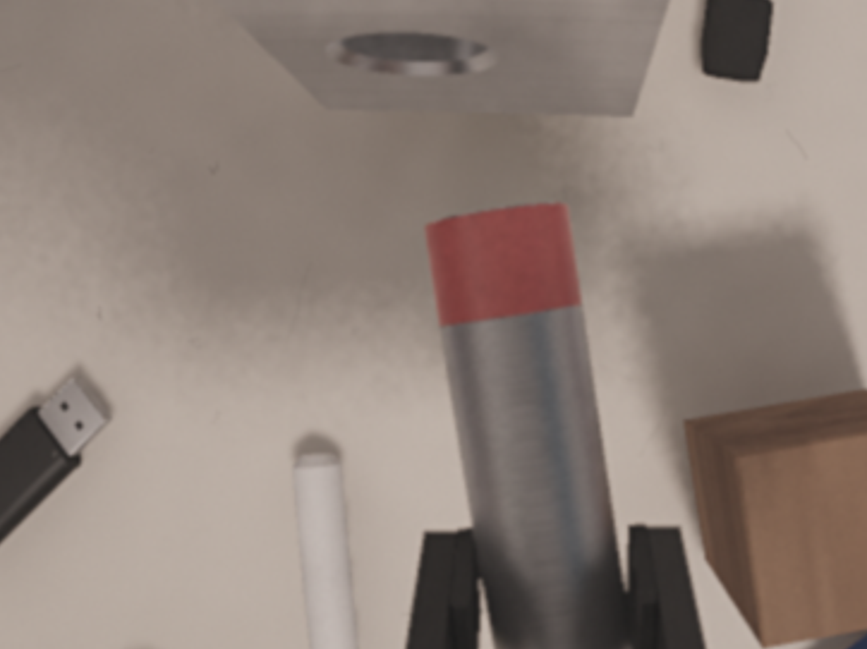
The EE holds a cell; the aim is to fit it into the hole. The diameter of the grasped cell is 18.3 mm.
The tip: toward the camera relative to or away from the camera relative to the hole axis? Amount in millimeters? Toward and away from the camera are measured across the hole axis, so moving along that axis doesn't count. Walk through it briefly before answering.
Tip at [495, 213], hole at [412, 55]
Gap along the axis ≈ 19.2 mm
Pushed straight in, it lands at [502, 65]
Its miss has a component of 6.1 px away from the camera
Scale that way ≈ 1.92 px/mm
Offset = 6.1 / 1.92 = 3.2 mm
So: 3.2 mm away
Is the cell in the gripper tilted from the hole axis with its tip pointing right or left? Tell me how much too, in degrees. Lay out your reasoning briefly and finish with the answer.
Tip at [495, 213]
50 mm back along its center line: [555, 598]
If it were straight, that would be at [484, 607]
The difference has a component of 71.9 px right
At about 7.75 px/mm, that's 71.9 / 7.75 = 9.3 mm
Its tail end leans asin(9.3 / 50) = 11° that way, so its tip points left
So: 11 degrees left
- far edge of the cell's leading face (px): [492, 219]
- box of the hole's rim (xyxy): [337, 35, 487, 72]
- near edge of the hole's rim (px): [410, 35]
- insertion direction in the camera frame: [0.03, -1.00, -0.03]
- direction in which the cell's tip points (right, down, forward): [-0.15, -0.99, -0.08]
